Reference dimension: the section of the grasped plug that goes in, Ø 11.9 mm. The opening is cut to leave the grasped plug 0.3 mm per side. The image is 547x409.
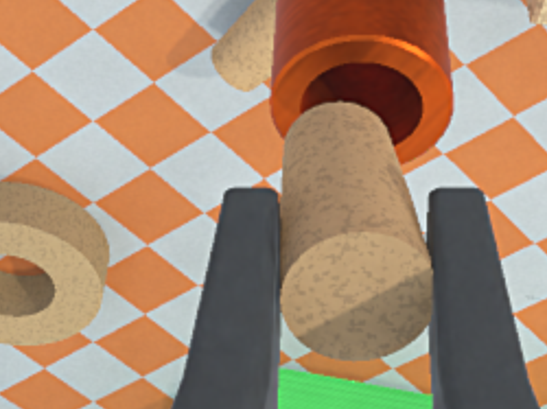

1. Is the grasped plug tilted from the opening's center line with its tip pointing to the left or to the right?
left
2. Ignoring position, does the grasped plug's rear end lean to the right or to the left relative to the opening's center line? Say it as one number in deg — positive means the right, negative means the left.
5
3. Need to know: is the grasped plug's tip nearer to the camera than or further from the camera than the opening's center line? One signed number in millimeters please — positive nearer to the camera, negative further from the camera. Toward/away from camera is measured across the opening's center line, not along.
1
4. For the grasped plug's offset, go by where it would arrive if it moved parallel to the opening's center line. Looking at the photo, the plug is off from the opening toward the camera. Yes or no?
Yes
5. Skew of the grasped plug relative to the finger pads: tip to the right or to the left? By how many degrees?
5° left
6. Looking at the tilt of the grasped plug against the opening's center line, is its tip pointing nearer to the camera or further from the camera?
further
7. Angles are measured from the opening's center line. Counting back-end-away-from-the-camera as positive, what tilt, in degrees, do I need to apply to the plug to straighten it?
13 degrees
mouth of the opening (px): (361, 109)
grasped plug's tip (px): (336, 149)
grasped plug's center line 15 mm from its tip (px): (350, 238)
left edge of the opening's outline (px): (300, 109)
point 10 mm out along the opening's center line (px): (362, 179)
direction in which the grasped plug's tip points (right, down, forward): [-0.04, -0.43, 0.90]
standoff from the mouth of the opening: 7 mm
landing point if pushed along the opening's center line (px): (337, 98)
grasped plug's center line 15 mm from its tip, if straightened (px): (336, 269)
